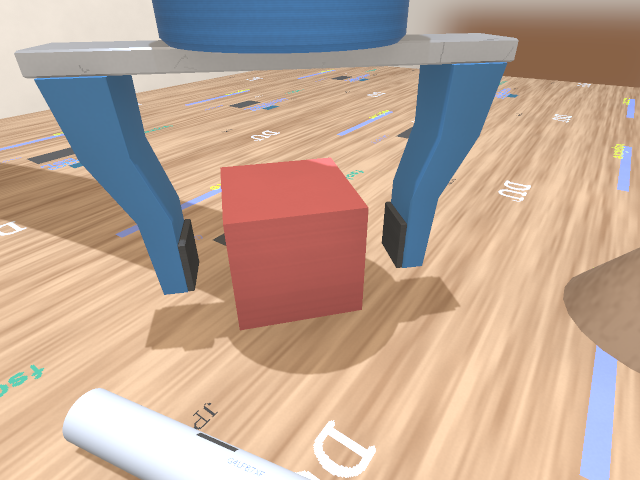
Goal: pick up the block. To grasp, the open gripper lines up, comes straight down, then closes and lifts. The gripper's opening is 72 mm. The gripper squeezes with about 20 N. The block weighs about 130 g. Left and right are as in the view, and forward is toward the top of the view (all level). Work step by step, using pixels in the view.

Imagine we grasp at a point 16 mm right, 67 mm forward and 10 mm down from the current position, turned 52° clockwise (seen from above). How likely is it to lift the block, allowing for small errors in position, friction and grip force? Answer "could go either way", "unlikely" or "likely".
Open fingertips: [286, 190] and [391, 230]
Their height above the table: 20 mm
Way in: clear.
The fingers overlap it by 30 mm from their tips.
They only catch its edge, so the first finger pushes it aside.
Answer: unlikely
